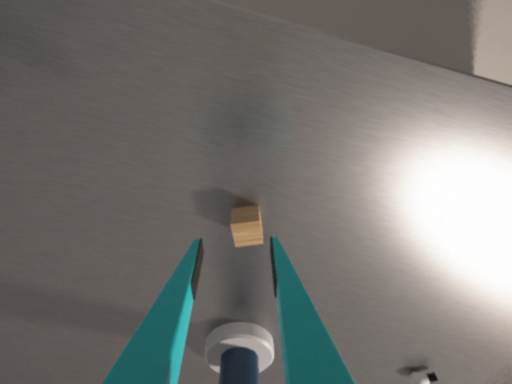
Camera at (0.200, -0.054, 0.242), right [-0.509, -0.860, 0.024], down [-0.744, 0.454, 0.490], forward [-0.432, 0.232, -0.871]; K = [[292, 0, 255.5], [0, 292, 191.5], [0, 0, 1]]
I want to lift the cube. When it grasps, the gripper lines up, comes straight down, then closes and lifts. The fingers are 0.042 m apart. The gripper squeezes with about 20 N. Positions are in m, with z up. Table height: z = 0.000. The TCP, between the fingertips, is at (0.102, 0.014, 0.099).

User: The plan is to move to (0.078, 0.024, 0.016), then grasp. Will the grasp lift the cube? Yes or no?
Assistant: No

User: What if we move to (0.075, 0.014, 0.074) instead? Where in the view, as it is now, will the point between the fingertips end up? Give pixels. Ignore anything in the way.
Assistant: (257, 247)

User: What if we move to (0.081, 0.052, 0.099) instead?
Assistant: (207, 287)
